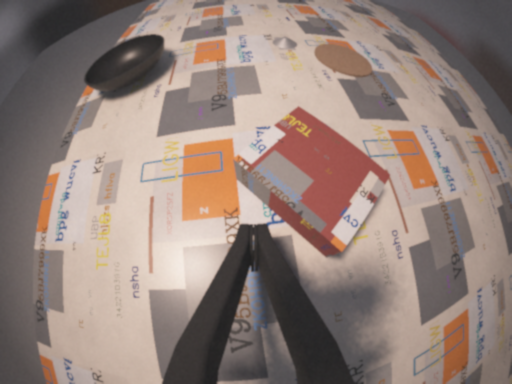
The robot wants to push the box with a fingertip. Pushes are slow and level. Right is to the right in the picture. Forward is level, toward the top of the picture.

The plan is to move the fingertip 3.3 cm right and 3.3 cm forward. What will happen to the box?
It slides along with almost no turn.

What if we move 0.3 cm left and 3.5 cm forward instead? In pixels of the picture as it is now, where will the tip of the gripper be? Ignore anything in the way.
(249, 187)

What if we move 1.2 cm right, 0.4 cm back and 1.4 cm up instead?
(274, 238)

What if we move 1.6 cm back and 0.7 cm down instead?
(253, 263)
